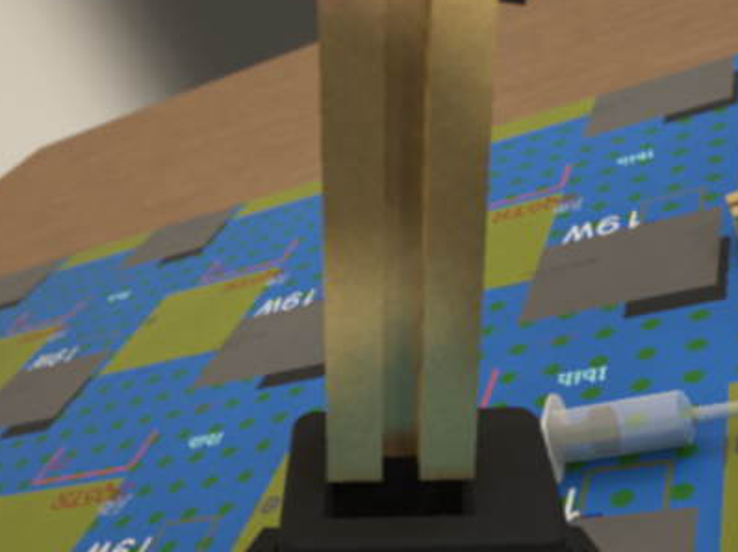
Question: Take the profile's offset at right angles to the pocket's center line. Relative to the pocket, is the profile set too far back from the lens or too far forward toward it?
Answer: Too far back from the lens, 2.6 mm.
